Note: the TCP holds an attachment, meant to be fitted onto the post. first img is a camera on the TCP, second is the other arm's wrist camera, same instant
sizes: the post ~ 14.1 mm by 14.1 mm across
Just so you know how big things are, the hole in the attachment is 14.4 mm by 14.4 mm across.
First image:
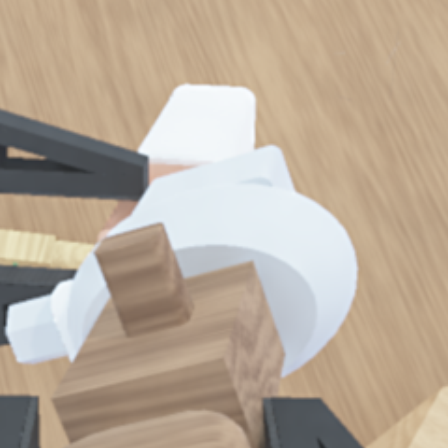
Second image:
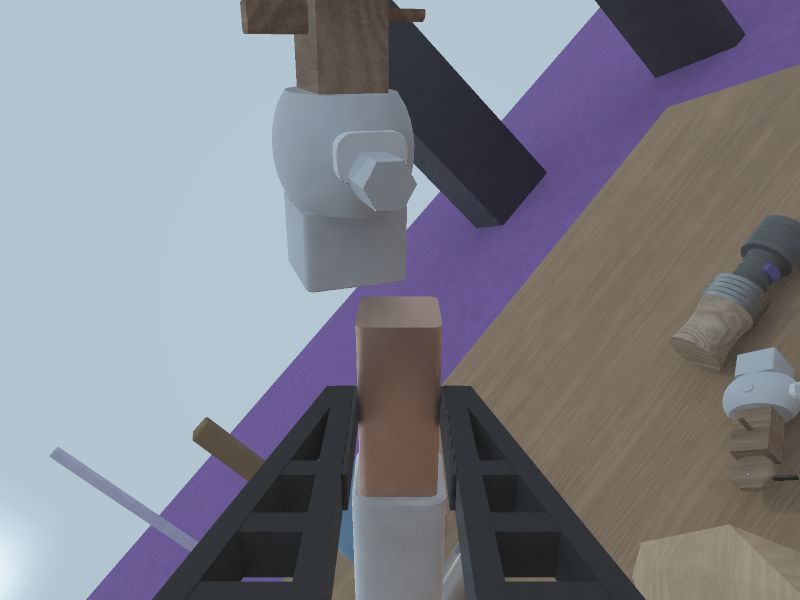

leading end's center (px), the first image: (234, 224)
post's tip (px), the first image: (147, 278)
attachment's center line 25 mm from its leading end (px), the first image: (206, 299)
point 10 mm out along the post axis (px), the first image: (134, 307)
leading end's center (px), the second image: (345, 270)
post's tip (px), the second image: (398, 311)
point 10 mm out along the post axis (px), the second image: (398, 255)
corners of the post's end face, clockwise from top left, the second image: (360, 296), (437, 296), (442, 327), (354, 327)
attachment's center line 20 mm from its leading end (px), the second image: (342, 163)
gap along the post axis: 3.3 mm
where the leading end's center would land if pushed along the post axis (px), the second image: (345, 286)
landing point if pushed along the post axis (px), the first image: (236, 216)

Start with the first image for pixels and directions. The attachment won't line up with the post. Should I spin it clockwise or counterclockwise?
Spin it 20° clockwise.

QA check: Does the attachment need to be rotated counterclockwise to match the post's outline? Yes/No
No

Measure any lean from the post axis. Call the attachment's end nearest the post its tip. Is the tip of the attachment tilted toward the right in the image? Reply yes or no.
yes

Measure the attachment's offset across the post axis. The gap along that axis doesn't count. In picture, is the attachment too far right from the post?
Yes

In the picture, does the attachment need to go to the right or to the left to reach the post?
It needs to go to the left.

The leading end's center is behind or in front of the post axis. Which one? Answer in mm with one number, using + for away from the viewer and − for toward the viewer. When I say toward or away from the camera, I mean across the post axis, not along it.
-13.3

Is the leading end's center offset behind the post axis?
no

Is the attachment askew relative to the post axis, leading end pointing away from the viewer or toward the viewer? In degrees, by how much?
toward, 1°
